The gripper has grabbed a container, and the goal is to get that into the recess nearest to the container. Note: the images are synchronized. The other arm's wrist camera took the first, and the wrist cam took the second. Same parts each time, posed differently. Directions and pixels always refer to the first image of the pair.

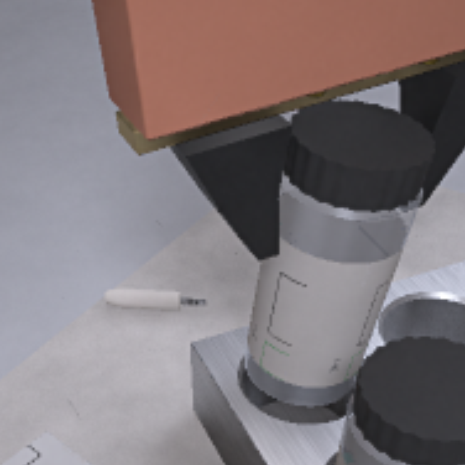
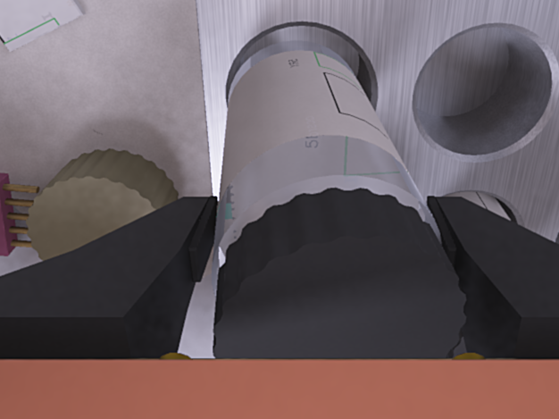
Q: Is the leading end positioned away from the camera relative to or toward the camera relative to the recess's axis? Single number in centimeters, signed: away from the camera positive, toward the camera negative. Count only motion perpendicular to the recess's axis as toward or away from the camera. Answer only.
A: -0.13
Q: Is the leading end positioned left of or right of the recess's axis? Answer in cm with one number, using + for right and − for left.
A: -0.24
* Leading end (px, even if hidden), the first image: x=299, y=368
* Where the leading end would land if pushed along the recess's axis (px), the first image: x=298, y=376

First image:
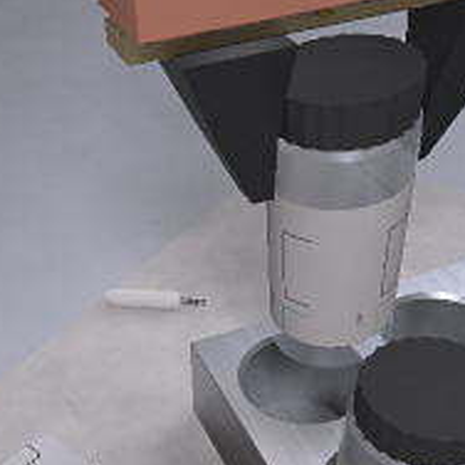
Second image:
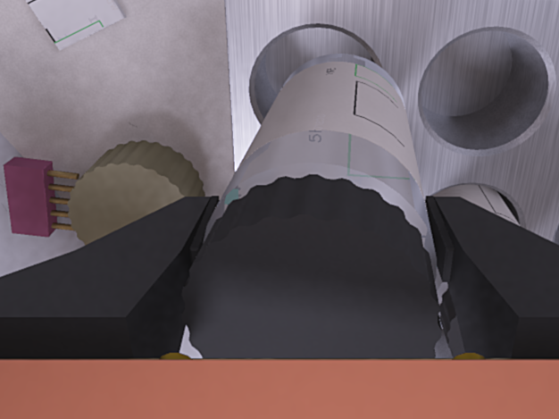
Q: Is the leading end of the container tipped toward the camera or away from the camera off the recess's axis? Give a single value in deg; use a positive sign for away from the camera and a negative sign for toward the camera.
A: 3
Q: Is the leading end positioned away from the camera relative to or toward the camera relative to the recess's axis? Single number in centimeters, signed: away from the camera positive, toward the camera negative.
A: 0.40
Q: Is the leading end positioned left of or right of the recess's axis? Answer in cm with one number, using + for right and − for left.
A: 0.72
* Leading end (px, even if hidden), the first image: x=329, y=329
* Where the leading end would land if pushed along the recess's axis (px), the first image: x=323, y=370

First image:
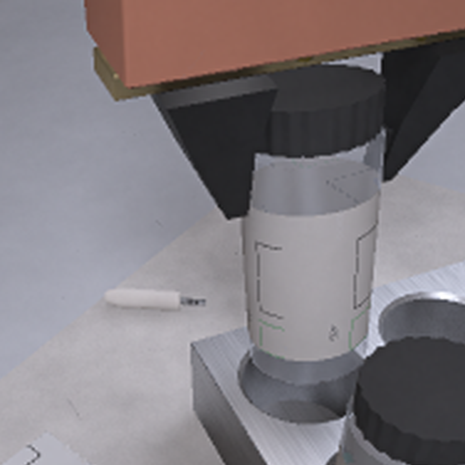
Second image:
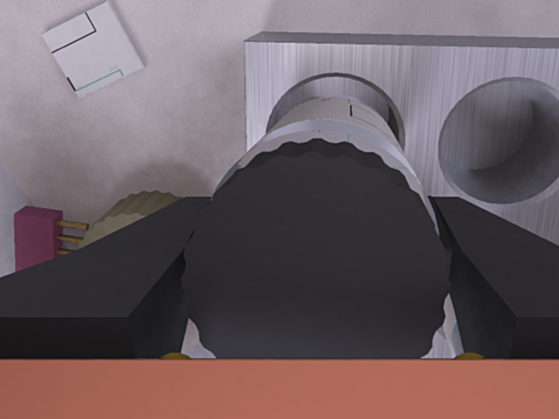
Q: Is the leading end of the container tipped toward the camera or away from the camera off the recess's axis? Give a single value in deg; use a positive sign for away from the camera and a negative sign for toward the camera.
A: -5
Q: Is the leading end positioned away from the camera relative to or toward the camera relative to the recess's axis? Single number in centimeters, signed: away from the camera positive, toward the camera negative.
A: -0.11
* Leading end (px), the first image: x=307, y=351
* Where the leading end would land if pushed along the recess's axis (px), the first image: x=304, y=376
